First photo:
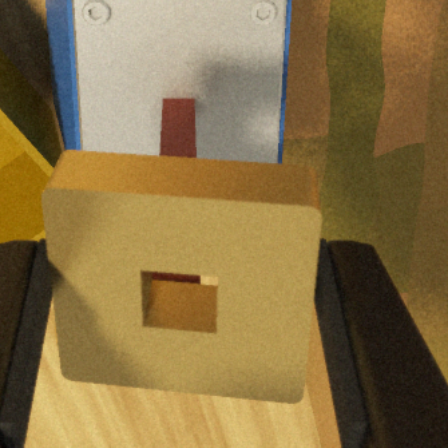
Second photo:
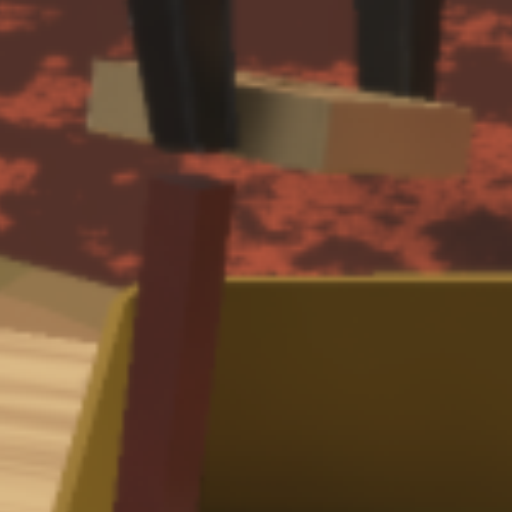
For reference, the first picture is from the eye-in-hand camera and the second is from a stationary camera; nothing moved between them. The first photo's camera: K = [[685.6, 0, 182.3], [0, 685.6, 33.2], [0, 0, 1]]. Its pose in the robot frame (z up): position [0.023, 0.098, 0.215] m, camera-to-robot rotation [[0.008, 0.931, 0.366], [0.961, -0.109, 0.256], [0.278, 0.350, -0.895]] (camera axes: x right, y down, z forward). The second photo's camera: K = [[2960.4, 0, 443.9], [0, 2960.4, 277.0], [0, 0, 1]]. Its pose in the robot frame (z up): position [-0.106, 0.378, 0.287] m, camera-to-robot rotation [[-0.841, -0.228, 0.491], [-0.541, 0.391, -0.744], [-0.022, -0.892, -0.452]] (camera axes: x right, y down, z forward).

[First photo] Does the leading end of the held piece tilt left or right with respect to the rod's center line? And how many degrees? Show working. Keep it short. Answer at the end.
Leading end at (186, 256)
10 mm back along its center line: (177, 312)
If it were straight, that would be at (186, 309)
The difference has a component of 9.3 px left
At about 7.91 px/mm, that's 9.3 / 7.91 = 1.2 mm
Its back end leans asin(1.2 / 10) = 7° that way, so its leading end points right
Final answer: 7° right
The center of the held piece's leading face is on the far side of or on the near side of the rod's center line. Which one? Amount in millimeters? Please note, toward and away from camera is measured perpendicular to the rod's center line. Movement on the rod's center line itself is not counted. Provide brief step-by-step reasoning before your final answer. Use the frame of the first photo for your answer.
The first photo: leading end at (186, 256), rod at (176, 298)
The second photo: leading end at (278, 154), rod at (192, 180)
Let g be the gap along the axis, d the offset away from the first photo's camera, and s the offset to the right in the first photo
s ≈ 1.5 mm
In the first photo it looks -5.5 mm out along the axis: 0.68 g + 0.74 d - 0.01 s = -5.5
In the second photo it looks 4.3 mm out along the axis: 0.98 g + 0.12 d - 0.17 s = 4.3
Solving: g = 6.3 mm, d = -13.2 mm
Final answer: 13.2 mm to the near side
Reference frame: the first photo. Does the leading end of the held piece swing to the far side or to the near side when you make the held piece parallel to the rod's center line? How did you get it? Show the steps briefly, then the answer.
If it were straight, the held piece would be seen about 39° from end-on
It's seen about 43° from end-on
Its back end leans 43 - 39 = 4° to the far side, so its leading end points to the near side
Final answer: Far side
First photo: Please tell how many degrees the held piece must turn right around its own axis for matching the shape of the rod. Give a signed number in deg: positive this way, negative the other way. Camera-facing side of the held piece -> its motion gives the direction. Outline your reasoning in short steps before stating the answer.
Across its leading end, its midline runs from (68, 246) to (308, 266)
Matched to the rod, that would run from (68, 246) to (308, 266)
So it's rolled about 0°
Final answer: 0
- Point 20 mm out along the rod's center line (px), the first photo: (175, 411)
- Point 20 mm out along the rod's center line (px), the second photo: (211, 19)
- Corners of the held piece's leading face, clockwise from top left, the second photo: (80, 129), (245, 138), (470, 178), (316, 173)
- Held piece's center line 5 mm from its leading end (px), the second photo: (284, 112)
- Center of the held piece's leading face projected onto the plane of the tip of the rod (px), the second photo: (272, 205)
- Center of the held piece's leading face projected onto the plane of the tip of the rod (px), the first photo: (186, 228)
